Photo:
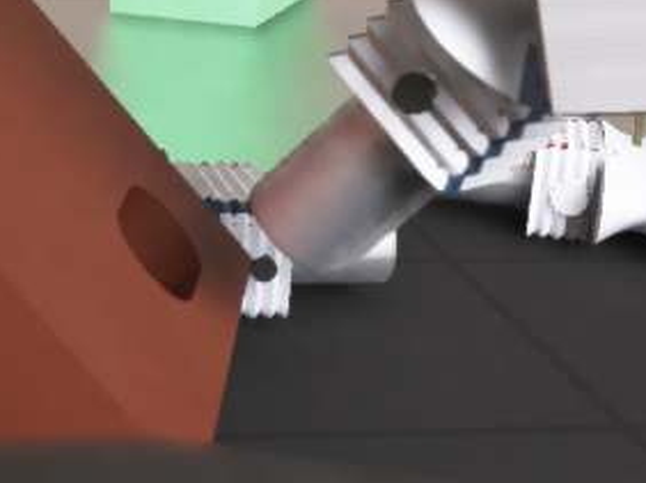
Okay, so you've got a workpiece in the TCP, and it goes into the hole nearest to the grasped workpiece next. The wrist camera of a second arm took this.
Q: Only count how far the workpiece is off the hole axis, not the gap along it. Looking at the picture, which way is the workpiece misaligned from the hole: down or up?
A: Down
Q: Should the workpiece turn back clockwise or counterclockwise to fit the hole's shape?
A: counterclockwise
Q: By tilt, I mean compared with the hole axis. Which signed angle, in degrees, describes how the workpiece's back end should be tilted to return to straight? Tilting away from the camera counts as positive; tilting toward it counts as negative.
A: +6°
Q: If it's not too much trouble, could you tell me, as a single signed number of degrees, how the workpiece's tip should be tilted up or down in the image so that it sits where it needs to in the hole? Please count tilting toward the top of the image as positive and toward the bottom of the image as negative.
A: +4°
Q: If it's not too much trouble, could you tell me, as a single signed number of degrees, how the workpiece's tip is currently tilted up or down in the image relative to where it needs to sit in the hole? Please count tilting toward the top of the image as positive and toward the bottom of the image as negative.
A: -4°
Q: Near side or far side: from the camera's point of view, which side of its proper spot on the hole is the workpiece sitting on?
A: Near side
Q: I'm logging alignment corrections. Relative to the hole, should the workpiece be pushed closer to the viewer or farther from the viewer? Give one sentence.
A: It should be pushed farther from the viewer.
